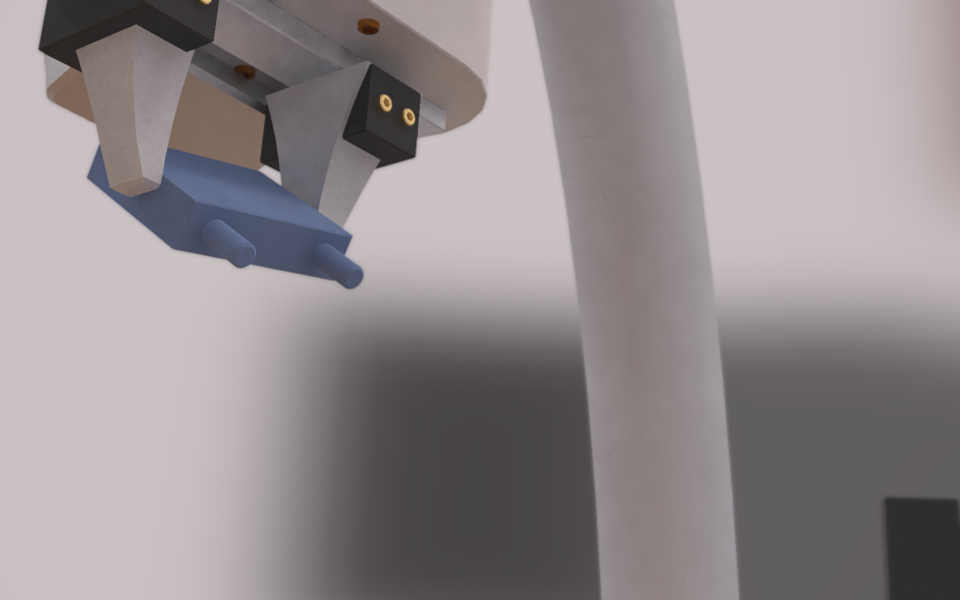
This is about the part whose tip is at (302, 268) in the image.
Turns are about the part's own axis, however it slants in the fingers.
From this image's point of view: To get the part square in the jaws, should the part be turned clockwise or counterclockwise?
clockwise
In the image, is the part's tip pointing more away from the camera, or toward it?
toward
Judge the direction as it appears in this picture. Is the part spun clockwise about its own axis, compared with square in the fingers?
no
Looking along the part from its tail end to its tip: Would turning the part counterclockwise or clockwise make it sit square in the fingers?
counterclockwise
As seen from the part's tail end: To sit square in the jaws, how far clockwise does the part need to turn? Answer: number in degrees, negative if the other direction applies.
-10
